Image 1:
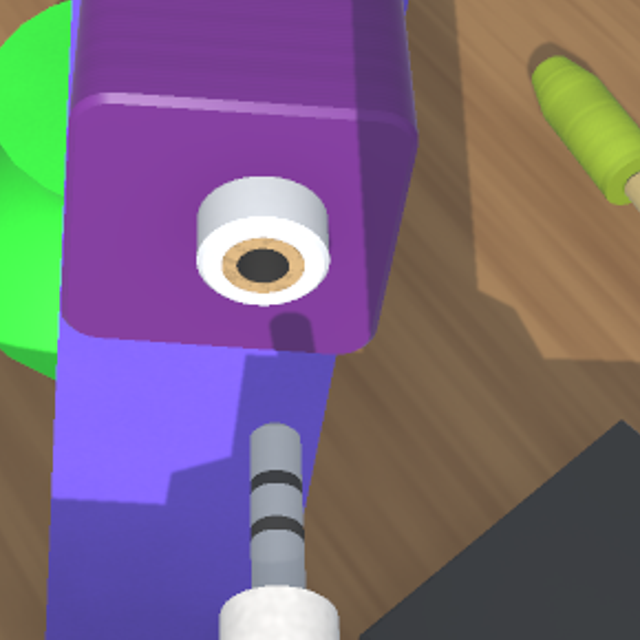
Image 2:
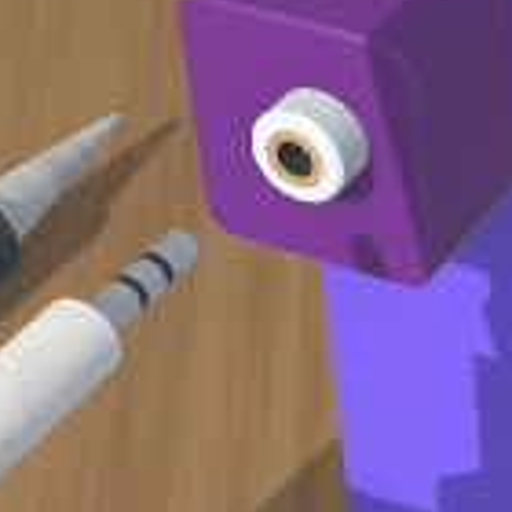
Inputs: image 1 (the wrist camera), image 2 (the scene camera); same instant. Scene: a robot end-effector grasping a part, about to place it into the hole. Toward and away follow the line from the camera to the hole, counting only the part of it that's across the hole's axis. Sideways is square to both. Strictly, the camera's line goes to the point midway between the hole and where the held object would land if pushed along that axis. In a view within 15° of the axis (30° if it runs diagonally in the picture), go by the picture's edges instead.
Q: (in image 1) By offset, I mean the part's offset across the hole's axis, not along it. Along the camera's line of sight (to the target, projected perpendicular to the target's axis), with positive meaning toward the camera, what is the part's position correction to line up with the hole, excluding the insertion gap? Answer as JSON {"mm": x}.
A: {"mm": -2}
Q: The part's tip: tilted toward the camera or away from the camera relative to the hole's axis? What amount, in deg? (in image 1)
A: 0.0°
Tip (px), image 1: [275, 433]
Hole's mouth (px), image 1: [263, 265]
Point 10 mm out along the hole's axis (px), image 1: [264, 370]
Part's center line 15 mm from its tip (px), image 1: [279, 632]
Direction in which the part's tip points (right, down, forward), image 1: [0.05, -0.64, 0.76]
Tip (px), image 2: [186, 241]
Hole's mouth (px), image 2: [294, 159]
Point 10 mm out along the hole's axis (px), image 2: [232, 216]
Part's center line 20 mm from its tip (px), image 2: [36, 379]
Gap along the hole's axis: 17 mm
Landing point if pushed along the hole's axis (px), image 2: [296, 141]
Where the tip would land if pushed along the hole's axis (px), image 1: [271, 247]
